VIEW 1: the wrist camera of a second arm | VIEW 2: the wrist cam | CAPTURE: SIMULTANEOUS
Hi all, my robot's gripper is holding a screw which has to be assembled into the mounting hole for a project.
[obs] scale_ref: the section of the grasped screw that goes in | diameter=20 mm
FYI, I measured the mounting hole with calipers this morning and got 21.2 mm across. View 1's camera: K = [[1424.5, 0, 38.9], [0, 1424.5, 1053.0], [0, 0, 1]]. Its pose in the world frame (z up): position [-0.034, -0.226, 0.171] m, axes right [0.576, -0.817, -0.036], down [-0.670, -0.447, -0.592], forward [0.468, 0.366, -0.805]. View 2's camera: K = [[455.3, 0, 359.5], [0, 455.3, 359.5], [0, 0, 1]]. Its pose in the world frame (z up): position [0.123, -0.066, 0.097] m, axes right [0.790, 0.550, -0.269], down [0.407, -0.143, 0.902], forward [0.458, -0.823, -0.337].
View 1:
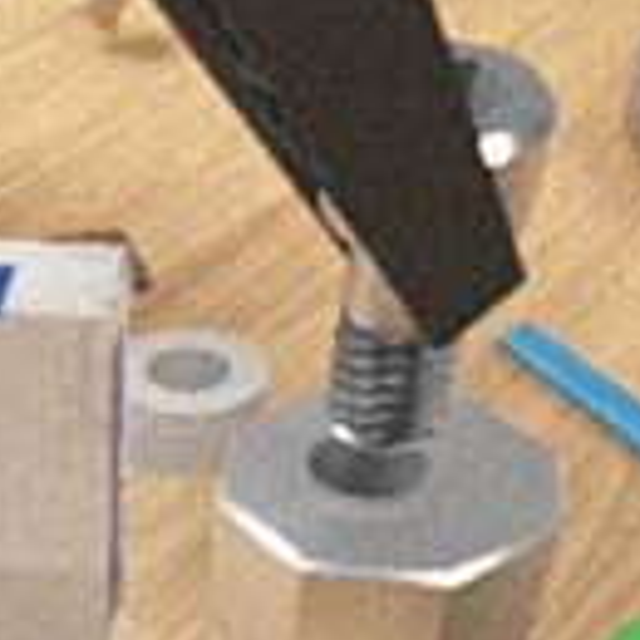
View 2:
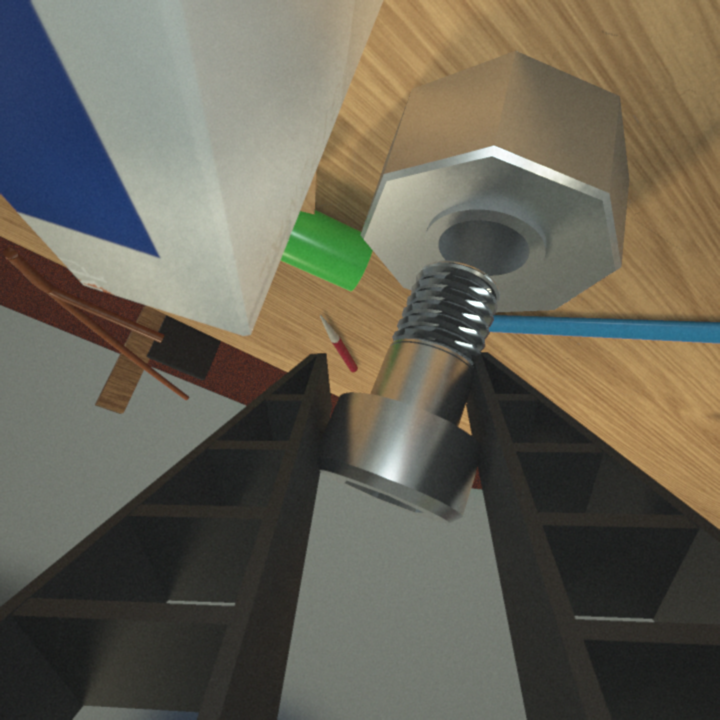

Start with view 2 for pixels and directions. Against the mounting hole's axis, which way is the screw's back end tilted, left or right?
Left

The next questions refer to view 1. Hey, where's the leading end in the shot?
(382, 417)

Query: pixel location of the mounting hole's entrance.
(368, 464)

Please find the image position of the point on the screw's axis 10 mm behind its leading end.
(393, 362)

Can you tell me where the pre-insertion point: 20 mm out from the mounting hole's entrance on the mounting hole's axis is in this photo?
(387, 351)

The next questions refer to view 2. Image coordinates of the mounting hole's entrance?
(482, 250)

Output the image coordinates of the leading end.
(458, 285)

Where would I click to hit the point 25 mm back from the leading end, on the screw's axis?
(424, 381)

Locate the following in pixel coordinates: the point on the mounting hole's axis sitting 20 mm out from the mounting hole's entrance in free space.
(466, 323)

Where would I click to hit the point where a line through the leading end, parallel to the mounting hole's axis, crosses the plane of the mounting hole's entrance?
(467, 247)

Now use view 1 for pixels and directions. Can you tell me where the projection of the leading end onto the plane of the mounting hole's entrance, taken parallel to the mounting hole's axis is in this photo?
(373, 475)

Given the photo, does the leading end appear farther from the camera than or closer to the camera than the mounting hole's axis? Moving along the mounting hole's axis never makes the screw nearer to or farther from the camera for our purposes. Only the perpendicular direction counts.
Closer

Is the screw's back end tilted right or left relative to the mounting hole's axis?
Right

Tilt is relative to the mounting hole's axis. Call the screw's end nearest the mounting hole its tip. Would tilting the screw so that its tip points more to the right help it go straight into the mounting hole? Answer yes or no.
yes
